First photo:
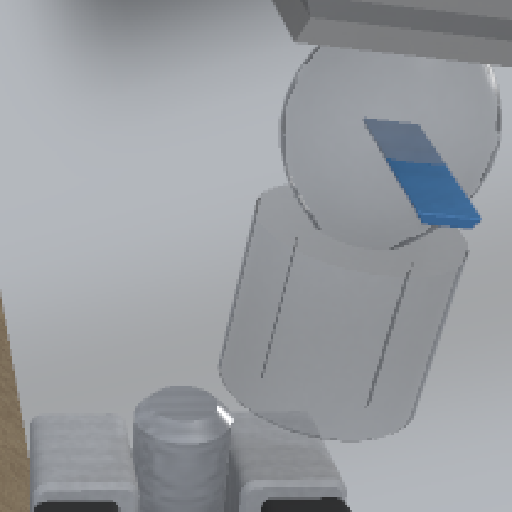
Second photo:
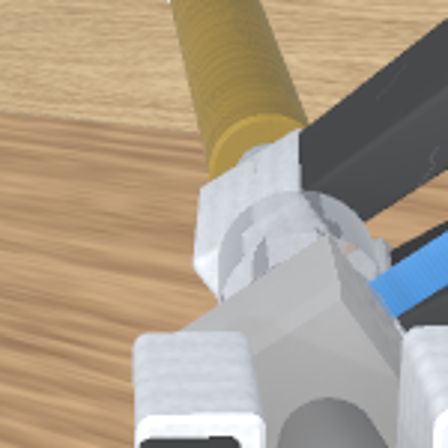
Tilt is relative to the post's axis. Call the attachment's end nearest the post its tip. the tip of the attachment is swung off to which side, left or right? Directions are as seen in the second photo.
right

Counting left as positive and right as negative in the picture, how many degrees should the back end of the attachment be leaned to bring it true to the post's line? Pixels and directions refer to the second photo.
-2°

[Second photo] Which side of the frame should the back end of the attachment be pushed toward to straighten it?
Right

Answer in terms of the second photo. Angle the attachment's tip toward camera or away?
toward

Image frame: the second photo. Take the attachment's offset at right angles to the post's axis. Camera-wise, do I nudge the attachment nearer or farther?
farther

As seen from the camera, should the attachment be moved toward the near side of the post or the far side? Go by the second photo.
far

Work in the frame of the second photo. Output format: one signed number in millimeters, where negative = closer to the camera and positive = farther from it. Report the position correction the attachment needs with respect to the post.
10.8
